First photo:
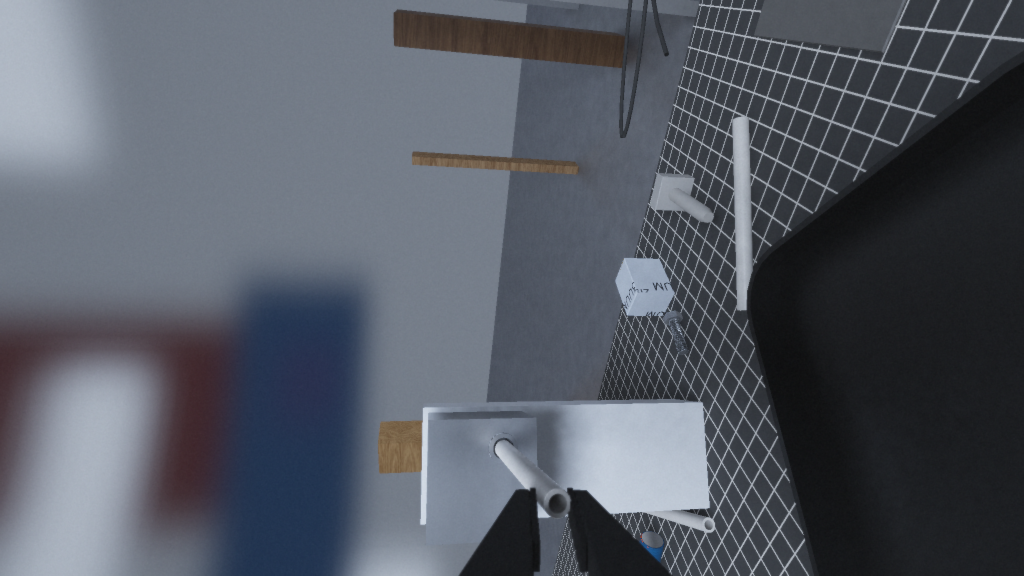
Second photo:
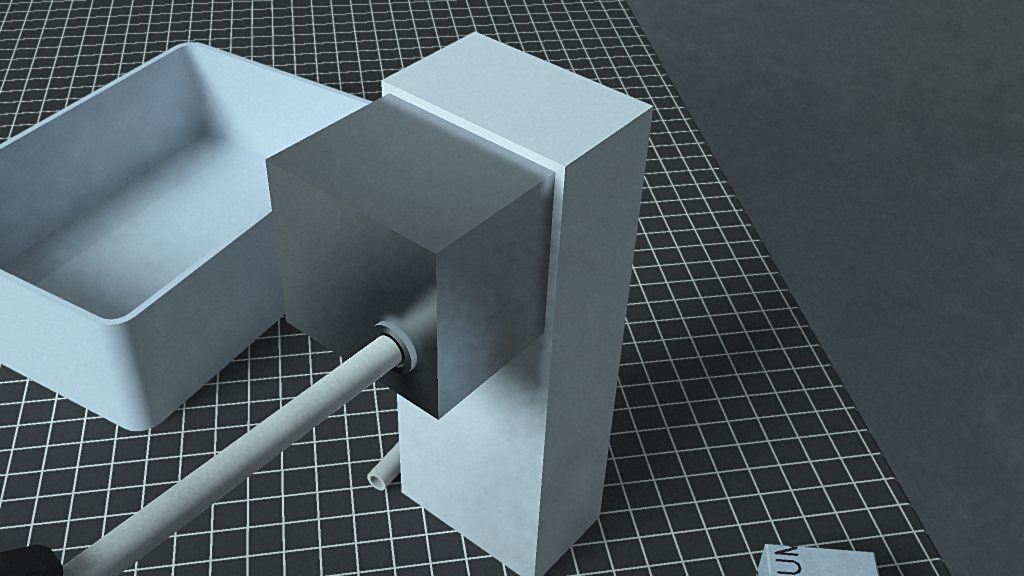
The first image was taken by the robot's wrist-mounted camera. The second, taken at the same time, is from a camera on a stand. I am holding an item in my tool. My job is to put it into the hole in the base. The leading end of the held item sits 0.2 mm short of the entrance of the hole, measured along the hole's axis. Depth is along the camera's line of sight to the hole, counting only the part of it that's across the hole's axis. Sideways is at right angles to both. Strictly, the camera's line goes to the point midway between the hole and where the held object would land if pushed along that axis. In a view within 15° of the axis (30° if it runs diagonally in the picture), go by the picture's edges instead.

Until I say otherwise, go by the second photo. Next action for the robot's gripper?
It's lined up and straight, so guide it straight in.
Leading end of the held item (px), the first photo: x=503, y=448
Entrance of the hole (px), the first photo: x=503, y=448
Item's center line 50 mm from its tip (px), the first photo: x=526, y=472
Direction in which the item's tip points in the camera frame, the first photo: [-0.17, 0.16, 0.97]
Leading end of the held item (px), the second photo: x=389, y=349
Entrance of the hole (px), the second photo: x=390, y=349
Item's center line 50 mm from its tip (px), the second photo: x=200, y=489
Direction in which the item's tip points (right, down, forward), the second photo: [0.63, -0.48, 0.61]
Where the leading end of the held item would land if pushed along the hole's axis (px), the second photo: x=390, y=349
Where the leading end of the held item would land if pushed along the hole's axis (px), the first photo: x=503, y=448
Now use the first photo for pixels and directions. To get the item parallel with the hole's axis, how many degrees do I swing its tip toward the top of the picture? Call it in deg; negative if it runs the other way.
0
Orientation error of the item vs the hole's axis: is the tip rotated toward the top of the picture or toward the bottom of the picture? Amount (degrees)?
0°
